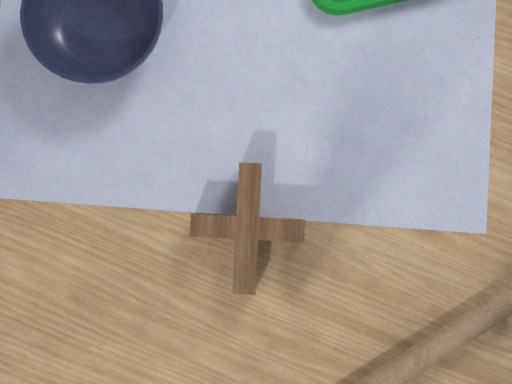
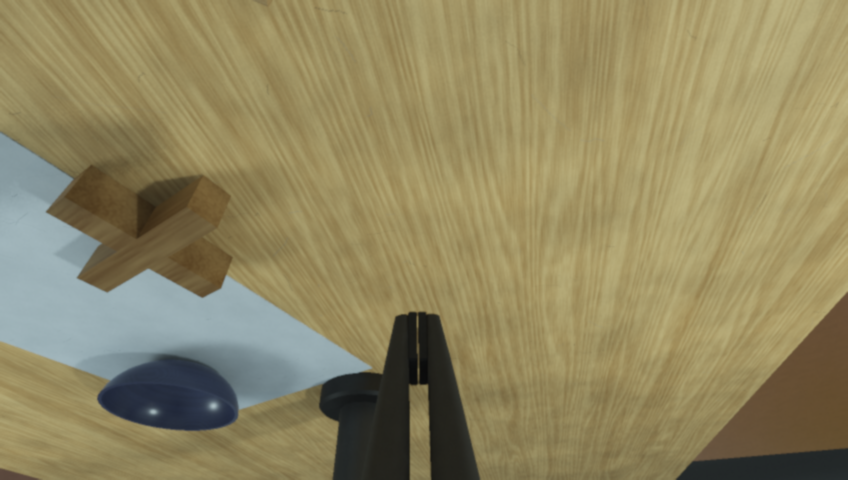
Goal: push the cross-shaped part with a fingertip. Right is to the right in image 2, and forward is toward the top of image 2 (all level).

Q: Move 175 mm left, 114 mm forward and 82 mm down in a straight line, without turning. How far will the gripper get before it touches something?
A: All the way
